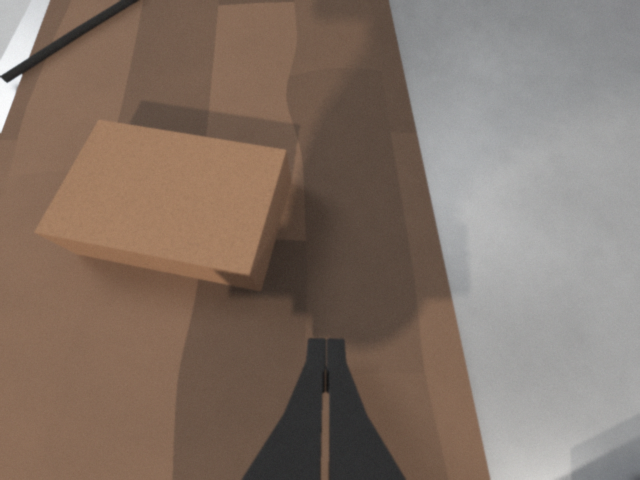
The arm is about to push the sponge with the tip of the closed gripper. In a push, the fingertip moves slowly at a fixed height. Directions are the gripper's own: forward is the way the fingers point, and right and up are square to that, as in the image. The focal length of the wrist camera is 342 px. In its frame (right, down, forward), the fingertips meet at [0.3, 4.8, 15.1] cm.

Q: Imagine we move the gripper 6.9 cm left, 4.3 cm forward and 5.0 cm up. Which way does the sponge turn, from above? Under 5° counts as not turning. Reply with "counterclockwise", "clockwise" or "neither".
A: neither

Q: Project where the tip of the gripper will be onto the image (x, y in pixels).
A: [195, 213]
